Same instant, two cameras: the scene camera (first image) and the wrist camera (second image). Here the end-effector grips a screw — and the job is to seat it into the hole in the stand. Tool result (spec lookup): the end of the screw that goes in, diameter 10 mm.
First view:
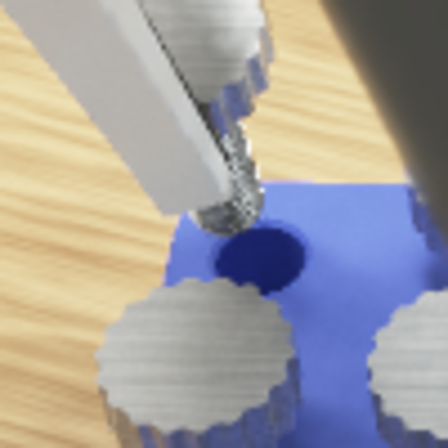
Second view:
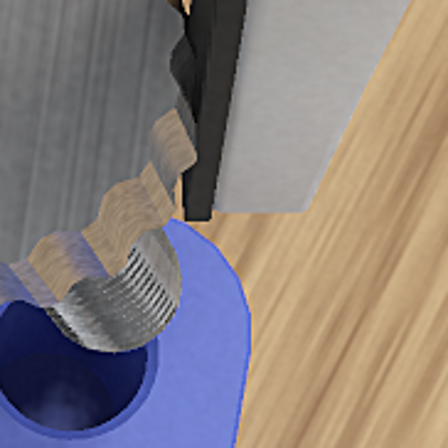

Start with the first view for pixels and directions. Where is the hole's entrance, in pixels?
[259, 257]
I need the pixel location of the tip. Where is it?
[227, 203]
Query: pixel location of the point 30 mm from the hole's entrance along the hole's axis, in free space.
[225, 96]
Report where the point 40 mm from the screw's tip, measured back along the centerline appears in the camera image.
[173, 53]
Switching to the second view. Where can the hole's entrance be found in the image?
[70, 351]
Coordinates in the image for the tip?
[115, 287]
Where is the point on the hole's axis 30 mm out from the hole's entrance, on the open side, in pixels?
[105, 246]
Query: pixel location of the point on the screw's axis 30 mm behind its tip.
[28, 155]
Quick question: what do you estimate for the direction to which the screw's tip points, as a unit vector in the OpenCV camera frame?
[0.22, 0.33, 0.92]
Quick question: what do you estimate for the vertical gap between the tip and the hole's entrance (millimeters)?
7.8 mm
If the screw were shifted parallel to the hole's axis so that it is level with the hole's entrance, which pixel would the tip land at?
[106, 313]
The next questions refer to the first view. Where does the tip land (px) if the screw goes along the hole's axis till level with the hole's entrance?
[236, 244]
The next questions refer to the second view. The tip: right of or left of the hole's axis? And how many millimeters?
Right, 2.7 mm
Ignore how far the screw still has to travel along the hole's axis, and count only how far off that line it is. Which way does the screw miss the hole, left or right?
right
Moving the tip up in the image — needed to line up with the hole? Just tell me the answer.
No
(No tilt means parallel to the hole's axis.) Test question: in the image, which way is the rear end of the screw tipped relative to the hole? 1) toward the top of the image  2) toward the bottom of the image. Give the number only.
1
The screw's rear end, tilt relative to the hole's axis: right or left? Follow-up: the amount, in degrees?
Left, 15 degrees
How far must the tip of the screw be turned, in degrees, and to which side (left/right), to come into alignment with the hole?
15 degrees, left
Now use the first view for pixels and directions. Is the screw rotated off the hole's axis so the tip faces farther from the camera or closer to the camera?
Farther
